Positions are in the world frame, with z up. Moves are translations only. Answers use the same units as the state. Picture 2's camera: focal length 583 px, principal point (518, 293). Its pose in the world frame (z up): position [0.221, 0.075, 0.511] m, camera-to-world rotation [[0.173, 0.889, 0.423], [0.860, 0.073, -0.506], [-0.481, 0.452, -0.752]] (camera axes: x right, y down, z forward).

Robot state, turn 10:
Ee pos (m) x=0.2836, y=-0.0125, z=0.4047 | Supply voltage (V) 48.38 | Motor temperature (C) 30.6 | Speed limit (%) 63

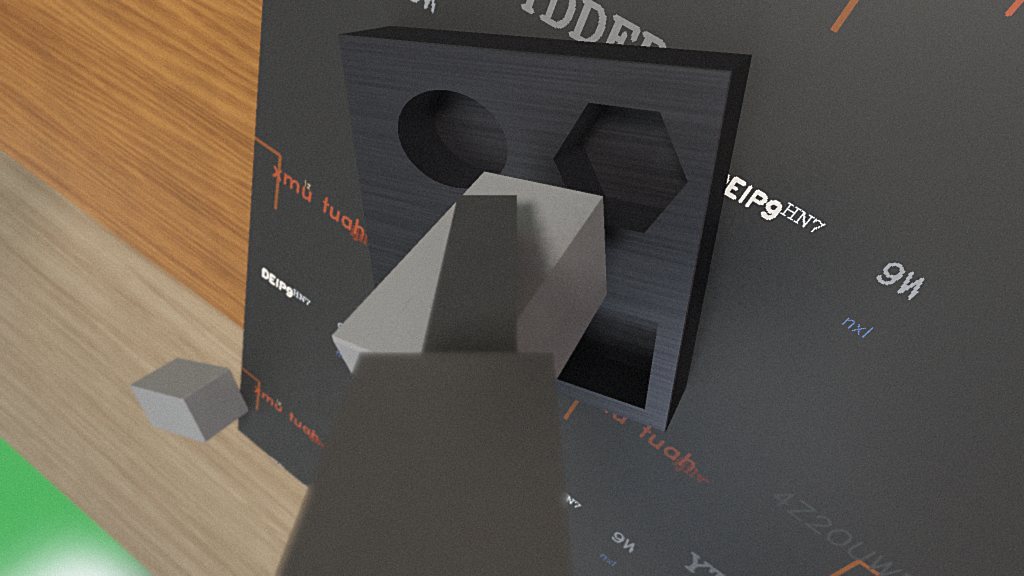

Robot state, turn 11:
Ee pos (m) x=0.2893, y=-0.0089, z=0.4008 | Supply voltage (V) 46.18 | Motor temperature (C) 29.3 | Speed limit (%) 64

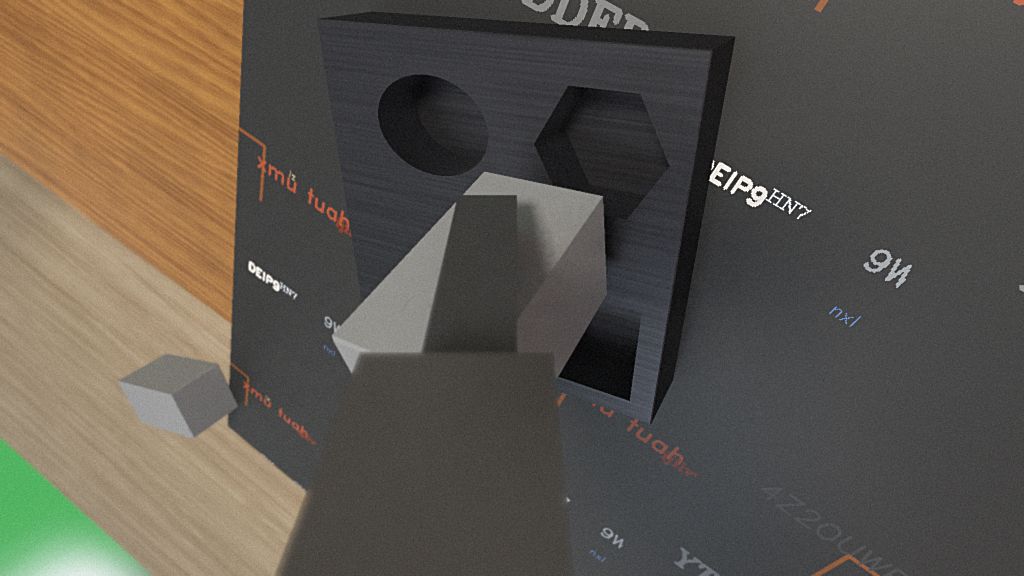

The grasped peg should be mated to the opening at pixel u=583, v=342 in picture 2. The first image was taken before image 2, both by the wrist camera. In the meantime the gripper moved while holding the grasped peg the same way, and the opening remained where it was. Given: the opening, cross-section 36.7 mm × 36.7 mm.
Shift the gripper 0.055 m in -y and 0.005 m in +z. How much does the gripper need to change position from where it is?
x=0.0000, y=-0.0550, z=0.0050
